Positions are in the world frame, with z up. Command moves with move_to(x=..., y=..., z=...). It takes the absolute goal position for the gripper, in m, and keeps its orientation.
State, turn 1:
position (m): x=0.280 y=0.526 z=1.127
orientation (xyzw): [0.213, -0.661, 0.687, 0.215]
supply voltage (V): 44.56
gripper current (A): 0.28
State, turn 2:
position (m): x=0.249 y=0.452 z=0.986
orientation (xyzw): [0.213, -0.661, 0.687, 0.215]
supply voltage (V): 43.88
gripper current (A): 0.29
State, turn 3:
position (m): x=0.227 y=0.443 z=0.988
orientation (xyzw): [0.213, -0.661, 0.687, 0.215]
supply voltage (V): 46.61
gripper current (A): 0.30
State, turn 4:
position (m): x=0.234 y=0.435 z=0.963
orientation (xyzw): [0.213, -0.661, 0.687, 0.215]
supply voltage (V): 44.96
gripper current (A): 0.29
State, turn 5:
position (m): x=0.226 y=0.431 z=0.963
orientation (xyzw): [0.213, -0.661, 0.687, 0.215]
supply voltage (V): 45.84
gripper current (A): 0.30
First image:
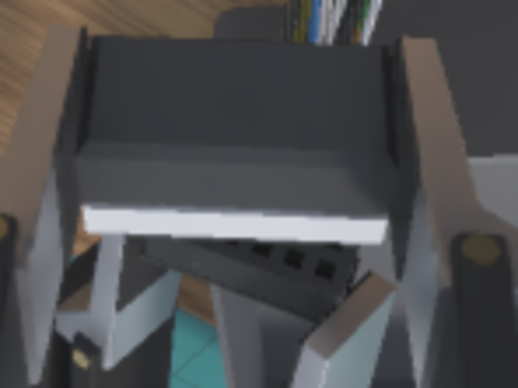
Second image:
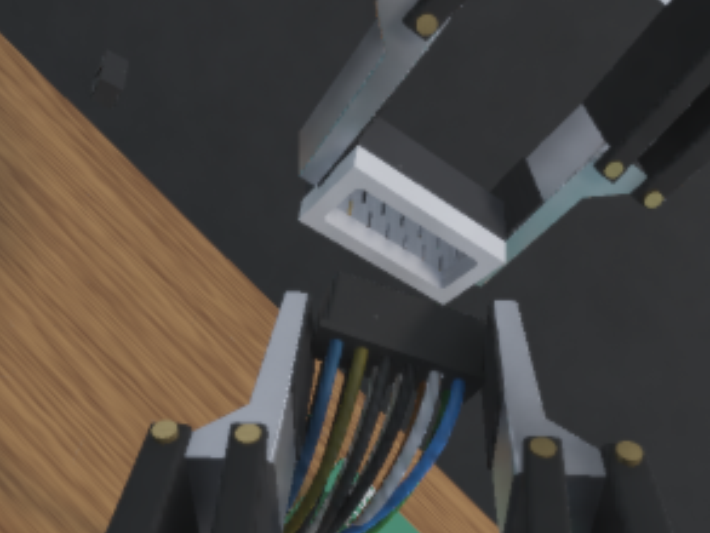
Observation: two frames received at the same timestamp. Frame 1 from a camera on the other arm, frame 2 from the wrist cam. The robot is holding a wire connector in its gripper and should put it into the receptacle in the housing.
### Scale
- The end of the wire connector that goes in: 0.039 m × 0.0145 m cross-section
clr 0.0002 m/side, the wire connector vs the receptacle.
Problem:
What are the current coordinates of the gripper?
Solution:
x=0.226 y=0.431 z=0.963
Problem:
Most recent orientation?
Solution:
[0.213, -0.661, 0.687, 0.215]
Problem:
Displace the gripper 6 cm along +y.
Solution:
move_to(x=0.226, y=0.491, z=0.963)
